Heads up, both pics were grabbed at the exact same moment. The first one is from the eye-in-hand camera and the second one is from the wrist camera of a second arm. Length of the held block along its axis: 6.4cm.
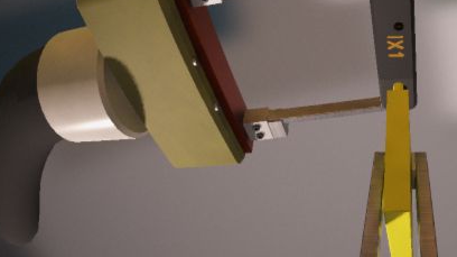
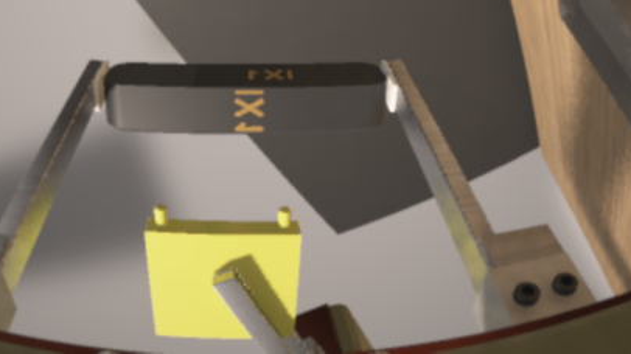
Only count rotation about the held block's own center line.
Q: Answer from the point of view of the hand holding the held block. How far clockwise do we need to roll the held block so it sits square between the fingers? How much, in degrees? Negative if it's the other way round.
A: 2.8
